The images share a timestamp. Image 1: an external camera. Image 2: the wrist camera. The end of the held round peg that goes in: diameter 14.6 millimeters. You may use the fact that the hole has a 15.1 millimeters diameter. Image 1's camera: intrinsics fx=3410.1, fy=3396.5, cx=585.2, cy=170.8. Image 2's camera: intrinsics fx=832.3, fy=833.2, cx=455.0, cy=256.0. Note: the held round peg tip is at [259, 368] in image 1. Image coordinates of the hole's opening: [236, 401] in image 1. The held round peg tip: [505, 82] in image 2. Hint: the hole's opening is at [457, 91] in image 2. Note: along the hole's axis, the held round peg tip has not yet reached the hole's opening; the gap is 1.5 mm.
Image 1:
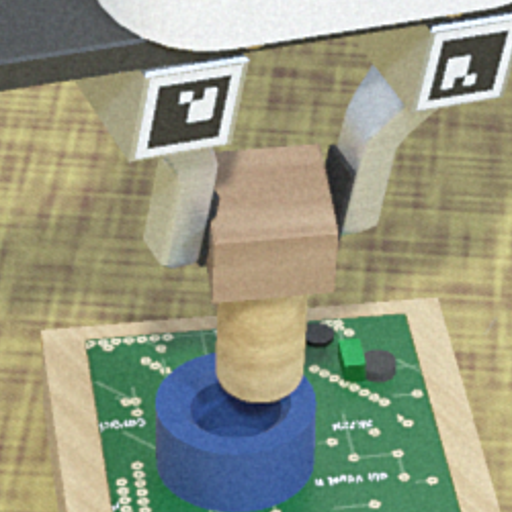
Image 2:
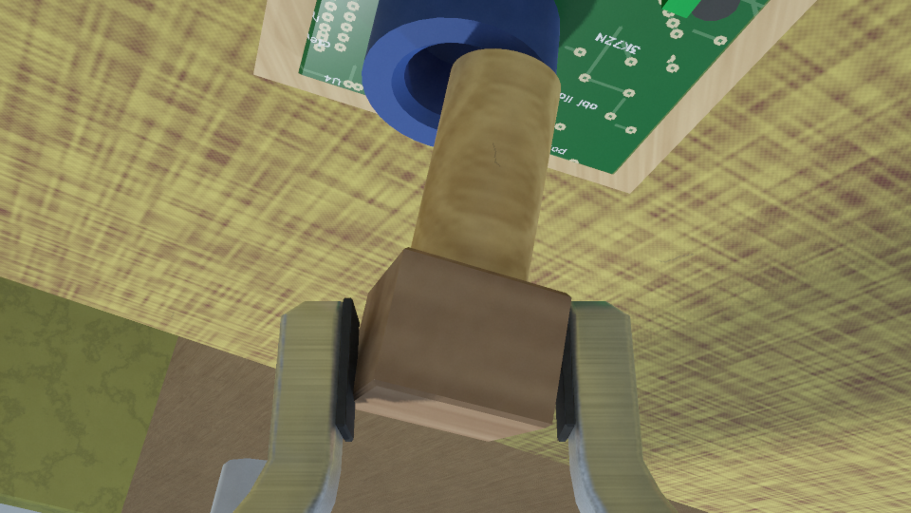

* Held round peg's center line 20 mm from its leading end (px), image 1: [263, 291]
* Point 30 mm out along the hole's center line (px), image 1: [237, 259]
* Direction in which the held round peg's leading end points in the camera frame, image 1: [-0.10, 0.68, 0.73]
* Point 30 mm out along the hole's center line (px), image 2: [426, 282]
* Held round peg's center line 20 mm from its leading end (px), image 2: [477, 220]
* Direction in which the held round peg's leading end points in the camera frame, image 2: [0.19, -0.92, 0.34]
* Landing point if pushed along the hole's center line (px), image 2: [506, 73]
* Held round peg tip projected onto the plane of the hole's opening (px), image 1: [259, 375]
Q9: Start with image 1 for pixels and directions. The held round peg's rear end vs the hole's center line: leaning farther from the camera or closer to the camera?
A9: Closer
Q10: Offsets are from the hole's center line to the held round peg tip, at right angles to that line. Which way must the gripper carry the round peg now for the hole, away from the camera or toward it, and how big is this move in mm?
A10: Toward the camera, 7 mm.
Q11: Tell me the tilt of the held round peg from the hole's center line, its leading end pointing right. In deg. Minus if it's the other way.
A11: -1
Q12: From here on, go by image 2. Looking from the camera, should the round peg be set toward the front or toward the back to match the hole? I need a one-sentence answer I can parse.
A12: It should be set toward the back.
